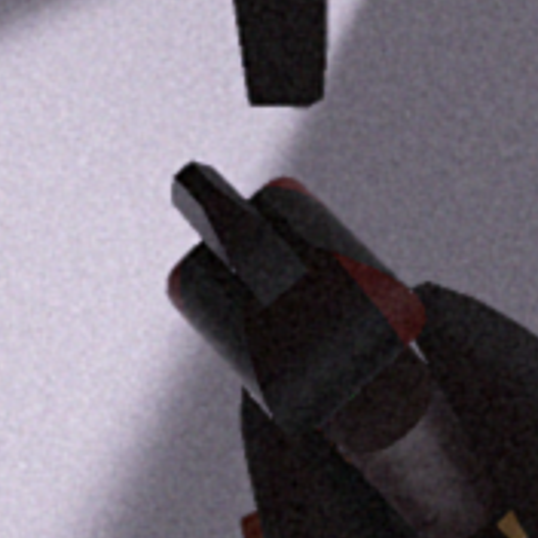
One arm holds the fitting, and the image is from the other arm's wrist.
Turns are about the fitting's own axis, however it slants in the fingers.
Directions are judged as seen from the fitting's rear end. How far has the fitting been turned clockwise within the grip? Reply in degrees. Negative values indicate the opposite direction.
18

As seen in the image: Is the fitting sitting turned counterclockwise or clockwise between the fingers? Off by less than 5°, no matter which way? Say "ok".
counterclockwise

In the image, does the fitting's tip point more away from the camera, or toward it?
toward
